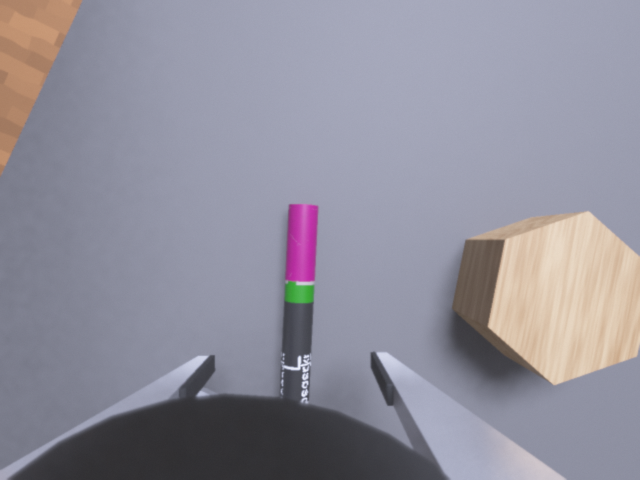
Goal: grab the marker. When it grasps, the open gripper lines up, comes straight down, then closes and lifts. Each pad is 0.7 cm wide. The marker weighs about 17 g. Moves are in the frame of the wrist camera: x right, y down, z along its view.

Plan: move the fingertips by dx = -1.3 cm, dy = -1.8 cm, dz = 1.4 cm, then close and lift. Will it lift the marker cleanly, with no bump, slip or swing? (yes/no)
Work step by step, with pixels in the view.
Open fingertips: (196, 315) and (339, 312)
Their height above the table: 3.1 cm
Way in: clear.
Between the pads: nothing. They close 1.5 cm short of it.
Answer: no

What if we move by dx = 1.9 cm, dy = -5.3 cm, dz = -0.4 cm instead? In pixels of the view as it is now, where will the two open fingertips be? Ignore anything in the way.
(257, 240) and (416, 238)

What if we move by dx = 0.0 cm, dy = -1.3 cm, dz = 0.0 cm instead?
(215, 333) and (370, 330)
